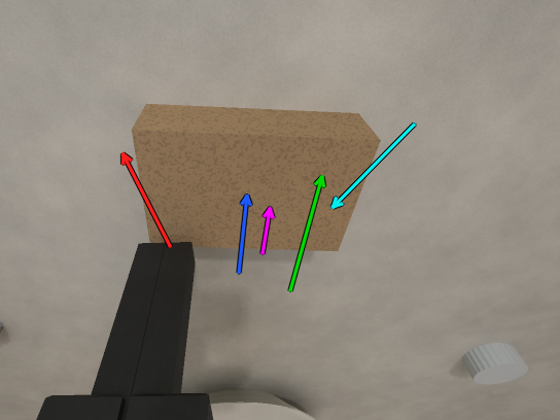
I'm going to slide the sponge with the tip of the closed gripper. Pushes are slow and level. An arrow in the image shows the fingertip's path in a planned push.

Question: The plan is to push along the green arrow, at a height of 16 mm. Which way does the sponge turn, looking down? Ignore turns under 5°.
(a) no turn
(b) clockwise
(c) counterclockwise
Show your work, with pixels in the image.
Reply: The push goes from [290, 290] to [322, 177].
In the image, it goes mostly up.
The center of mass is at [248, 182]. Projected to the push's height, it's at [249, 186].
The push's line passes right of the center of mass.
Pushing up, right of the center of mass, turns it counterclockwise.
Answer: c
